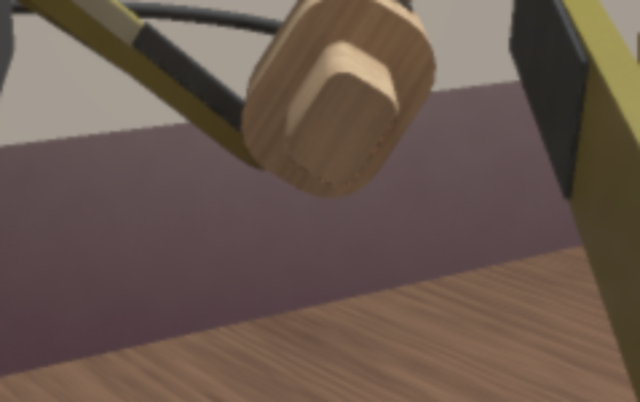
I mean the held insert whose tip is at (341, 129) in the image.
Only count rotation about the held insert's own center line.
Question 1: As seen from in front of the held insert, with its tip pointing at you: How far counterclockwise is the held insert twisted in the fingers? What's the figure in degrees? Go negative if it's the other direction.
7
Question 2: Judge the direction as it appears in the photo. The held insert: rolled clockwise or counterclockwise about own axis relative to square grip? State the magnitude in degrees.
counterclockwise, 7°
